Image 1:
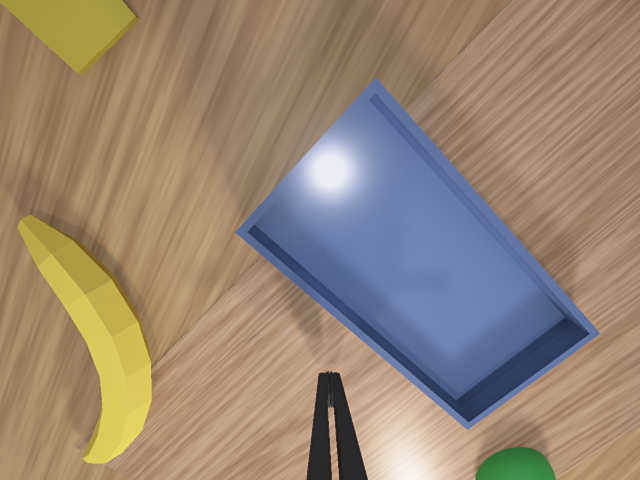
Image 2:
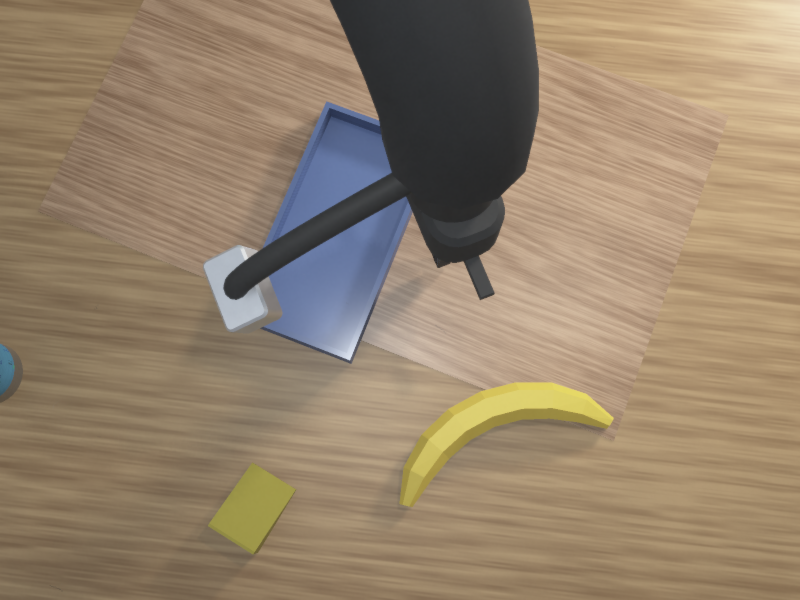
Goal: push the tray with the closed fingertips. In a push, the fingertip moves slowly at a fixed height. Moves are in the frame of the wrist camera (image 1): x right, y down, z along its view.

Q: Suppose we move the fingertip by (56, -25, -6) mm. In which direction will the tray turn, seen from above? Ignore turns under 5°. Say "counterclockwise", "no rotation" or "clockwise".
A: counterclockwise
